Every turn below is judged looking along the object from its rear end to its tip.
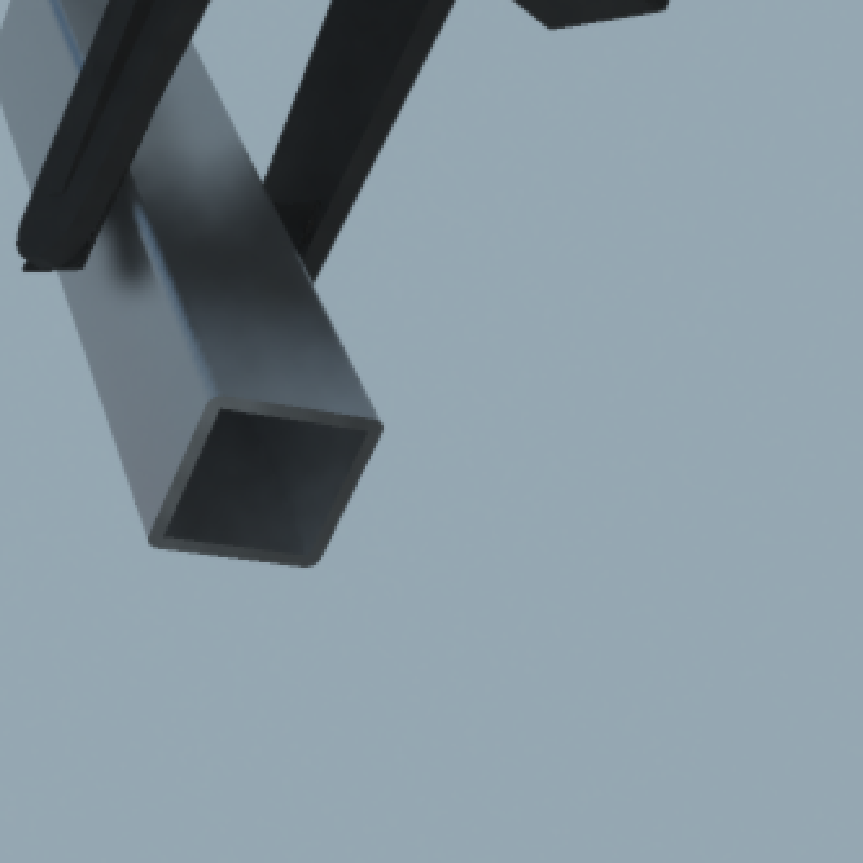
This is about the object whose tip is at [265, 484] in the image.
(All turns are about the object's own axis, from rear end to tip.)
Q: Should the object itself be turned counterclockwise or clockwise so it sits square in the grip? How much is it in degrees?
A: 20.9° counterclockwise

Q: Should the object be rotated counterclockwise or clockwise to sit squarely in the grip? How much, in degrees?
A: 20.9° counterclockwise
